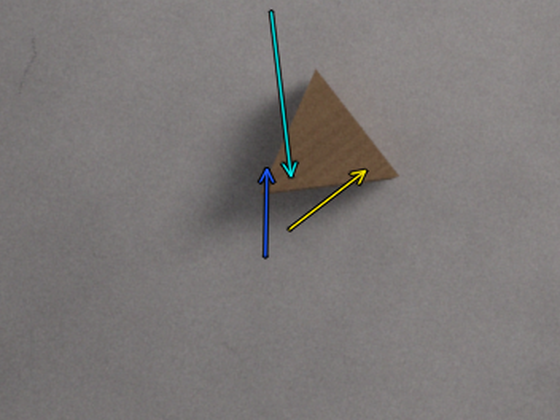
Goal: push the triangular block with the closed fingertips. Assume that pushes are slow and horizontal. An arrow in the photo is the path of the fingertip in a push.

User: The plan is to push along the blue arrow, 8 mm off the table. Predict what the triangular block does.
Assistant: It slides, and turns clockwise by about 25° (seen from above).
